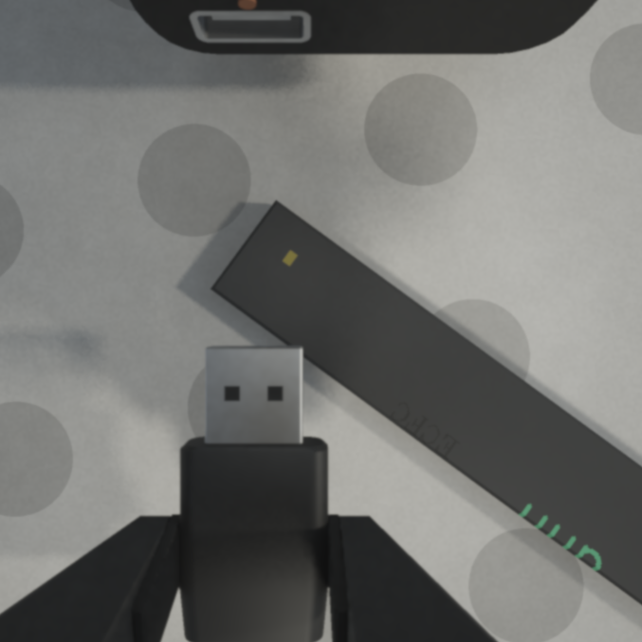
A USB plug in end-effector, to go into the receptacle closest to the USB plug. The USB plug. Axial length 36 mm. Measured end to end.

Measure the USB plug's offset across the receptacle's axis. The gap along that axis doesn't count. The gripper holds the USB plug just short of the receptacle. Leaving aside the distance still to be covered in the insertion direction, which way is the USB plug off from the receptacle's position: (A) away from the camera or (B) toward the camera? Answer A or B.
A
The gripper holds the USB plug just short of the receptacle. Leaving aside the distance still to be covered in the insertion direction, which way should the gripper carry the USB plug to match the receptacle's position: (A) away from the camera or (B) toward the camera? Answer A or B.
B
